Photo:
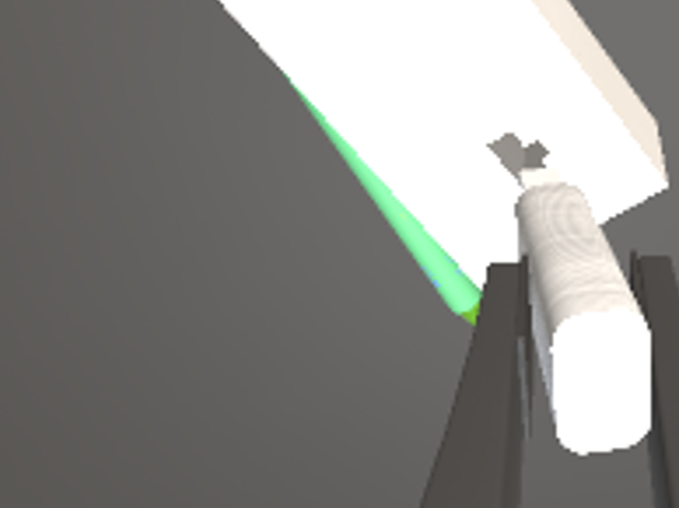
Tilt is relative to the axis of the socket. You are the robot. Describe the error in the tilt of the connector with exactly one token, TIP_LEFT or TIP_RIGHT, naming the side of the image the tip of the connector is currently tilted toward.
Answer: TIP_LEFT
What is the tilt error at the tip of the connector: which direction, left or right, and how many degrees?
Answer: Left, 8°
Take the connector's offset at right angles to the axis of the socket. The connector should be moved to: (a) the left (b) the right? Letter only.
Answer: a
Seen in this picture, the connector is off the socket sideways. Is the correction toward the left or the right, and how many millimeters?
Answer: Toward the left, 4 mm
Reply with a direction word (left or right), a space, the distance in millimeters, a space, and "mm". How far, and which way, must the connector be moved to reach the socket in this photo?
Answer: left 4 mm
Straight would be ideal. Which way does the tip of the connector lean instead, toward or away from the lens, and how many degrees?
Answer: Away from the lens, 14°
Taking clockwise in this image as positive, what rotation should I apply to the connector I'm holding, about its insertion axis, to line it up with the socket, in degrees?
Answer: -32°
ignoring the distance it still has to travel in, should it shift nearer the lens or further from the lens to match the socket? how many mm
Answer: nearer the lens, 2 mm
